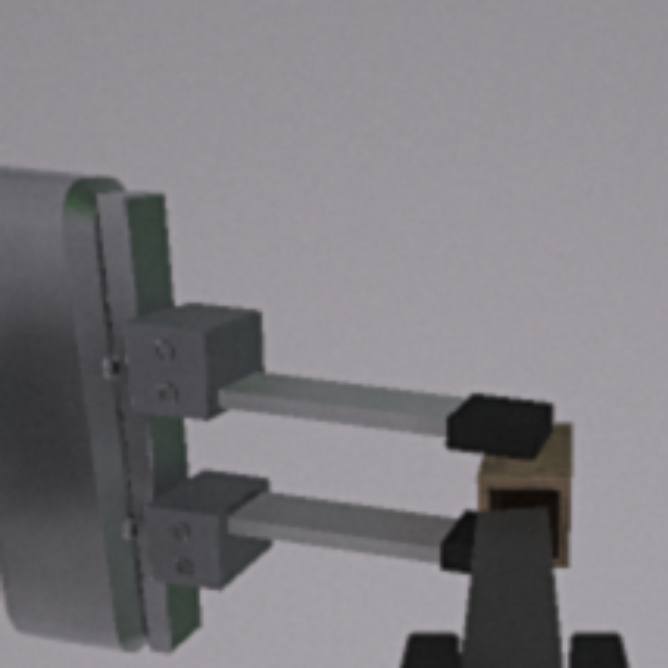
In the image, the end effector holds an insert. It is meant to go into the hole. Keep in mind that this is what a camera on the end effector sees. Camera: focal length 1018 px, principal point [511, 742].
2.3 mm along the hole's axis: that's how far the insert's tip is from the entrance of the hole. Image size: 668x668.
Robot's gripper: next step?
Swing the insert's back end 3° to the left and 2° away from the viewer, pivoting on its tip. Twist it 3° clockwise, as seen from its back end. Move the insert 1.2 mm to the right and 3.3 mm toward the viewer. Then guide it straight in.
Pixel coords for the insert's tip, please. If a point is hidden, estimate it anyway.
[514, 543]
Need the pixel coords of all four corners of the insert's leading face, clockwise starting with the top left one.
[477, 511], [547, 507], [550, 574], [482, 578]
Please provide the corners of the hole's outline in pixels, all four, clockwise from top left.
[487, 488], [560, 489], [558, 558], [488, 557]
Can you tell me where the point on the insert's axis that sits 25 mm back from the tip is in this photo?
[514, 588]
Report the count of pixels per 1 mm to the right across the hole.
5.2
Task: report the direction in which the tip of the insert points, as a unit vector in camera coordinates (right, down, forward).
[0.00, -0.48, 0.88]
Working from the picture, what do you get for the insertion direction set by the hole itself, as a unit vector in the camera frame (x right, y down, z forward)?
[0.06, -0.51, 0.86]
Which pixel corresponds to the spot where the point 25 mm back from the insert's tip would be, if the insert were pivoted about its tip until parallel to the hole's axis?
[506, 593]
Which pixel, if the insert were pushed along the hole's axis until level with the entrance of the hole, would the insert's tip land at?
[515, 539]
